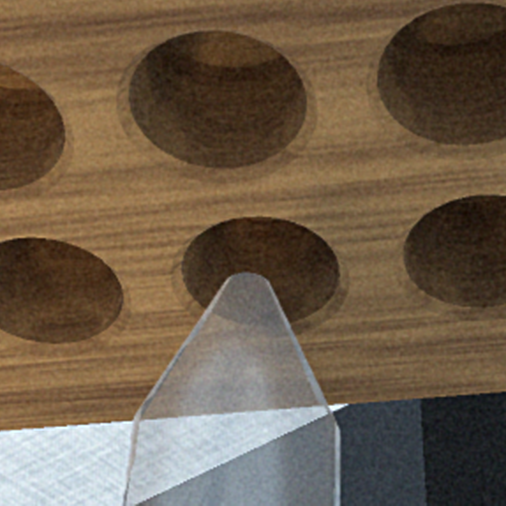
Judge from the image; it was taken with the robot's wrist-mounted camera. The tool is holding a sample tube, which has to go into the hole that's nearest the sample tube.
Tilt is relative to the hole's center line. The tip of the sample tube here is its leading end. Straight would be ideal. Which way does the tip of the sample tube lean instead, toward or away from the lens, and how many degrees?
Toward the lens, 4°
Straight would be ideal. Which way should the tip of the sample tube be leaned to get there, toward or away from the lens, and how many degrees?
Away from the lens, 4°
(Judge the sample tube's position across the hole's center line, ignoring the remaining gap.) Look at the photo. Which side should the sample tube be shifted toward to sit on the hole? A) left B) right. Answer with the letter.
A
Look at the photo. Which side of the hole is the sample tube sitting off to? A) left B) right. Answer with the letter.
B
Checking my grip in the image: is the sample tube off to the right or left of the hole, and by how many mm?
Right, 4.9 mm
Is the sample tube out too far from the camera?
Yes
